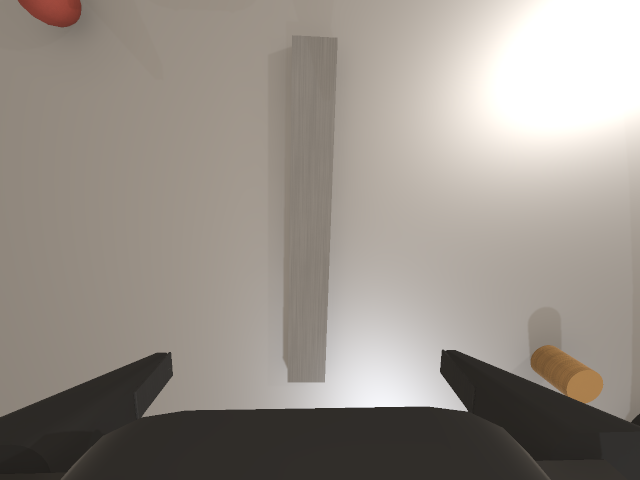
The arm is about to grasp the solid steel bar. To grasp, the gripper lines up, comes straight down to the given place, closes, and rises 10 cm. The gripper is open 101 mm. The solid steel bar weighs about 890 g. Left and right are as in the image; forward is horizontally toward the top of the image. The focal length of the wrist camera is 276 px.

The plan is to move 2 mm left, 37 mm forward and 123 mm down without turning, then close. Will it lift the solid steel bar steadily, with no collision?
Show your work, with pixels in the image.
Open fingertips: [242, 227] and [369, 228]
Their height above the table: 6 mm
Way in: clear.
The fingers overlap it by 8 mm from their tips.
Width at the pads: 31 mm
Once gripped, the pads press on it head-on.
Weight: about 890 g
Center of mass: [310, 225], 2 mm horizontally from the middle of where it's gripped
The pads can hold that.
Answer: Yes

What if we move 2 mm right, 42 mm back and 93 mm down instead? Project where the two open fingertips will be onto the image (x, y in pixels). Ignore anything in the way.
[242, 339] and [380, 338]

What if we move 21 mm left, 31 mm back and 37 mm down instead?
[170, 375] and [364, 373]
